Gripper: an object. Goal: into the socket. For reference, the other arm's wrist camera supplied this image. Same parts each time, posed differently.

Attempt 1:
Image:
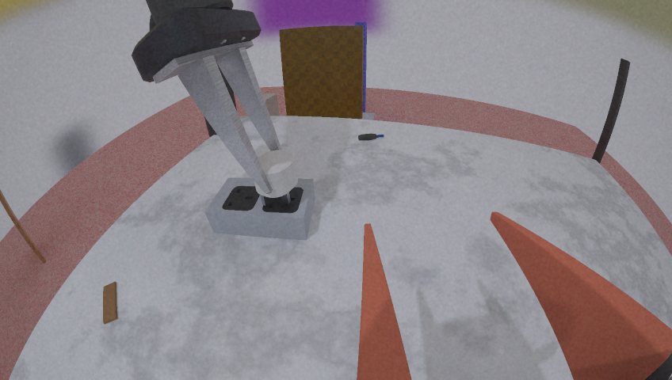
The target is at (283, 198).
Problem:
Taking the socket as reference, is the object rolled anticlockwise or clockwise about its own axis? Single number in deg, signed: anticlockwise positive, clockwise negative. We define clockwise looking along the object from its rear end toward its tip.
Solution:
-21.9

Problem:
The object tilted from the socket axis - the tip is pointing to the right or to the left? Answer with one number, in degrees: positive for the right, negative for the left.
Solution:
0.0

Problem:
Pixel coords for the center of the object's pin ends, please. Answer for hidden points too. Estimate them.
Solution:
(280, 200)

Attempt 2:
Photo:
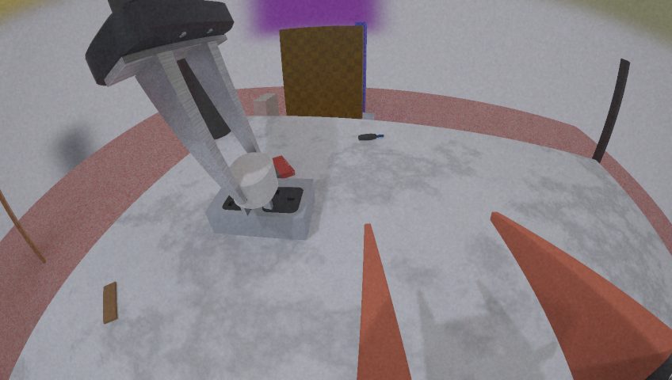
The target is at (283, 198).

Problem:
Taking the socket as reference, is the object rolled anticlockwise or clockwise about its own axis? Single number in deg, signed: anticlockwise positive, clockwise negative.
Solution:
-8.8

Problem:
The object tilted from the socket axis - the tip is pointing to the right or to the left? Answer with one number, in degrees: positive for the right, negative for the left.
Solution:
+3.1

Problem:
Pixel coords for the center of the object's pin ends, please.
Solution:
(261, 206)

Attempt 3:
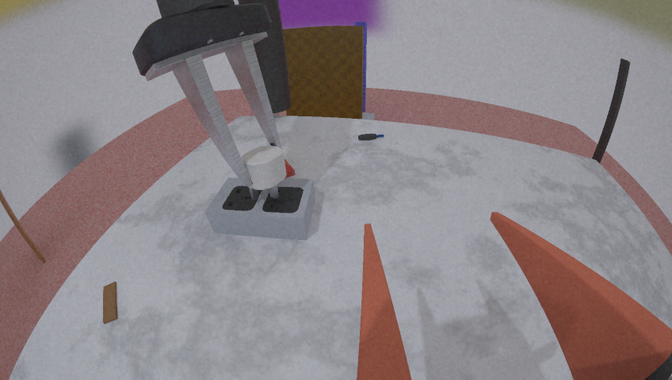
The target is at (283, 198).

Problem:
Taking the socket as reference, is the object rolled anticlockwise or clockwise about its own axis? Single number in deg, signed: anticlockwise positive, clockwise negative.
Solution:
-23.2

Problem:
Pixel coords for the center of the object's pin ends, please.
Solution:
(269, 195)

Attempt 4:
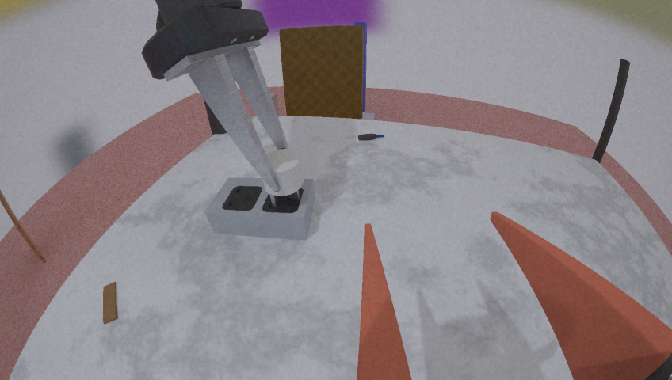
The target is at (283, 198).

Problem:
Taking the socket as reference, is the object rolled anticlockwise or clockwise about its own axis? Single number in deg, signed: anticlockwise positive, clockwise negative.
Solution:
-4.3

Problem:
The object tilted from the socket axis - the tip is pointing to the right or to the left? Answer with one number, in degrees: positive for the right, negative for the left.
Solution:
+1.7

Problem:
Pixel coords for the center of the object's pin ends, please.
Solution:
(288, 198)

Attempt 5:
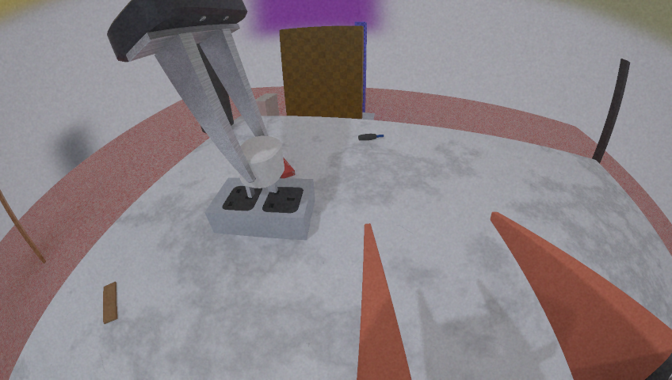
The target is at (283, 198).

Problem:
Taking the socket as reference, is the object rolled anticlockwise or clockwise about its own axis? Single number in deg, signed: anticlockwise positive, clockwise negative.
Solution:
-9.6

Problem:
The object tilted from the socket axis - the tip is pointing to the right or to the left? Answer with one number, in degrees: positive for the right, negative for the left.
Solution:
-0.8

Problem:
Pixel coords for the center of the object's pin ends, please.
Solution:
(266, 189)
